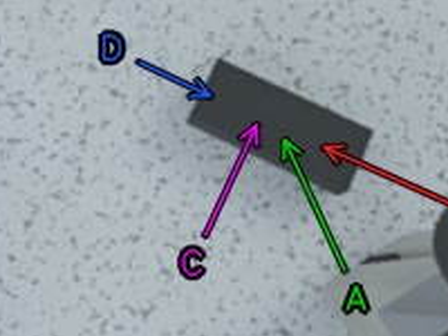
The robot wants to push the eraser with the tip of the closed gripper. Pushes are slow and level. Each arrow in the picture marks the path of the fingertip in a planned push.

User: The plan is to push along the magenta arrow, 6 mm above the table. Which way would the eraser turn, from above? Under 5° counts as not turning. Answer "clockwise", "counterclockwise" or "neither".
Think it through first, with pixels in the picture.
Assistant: The push goes from (205, 235) to (256, 125).
In the picture, it goes mostly up.
The center of mass is at (277, 126).
The push's line passes left of the center of mass.
Pushing up, left of the center of mass, turns it clockwise.
Answer: clockwise
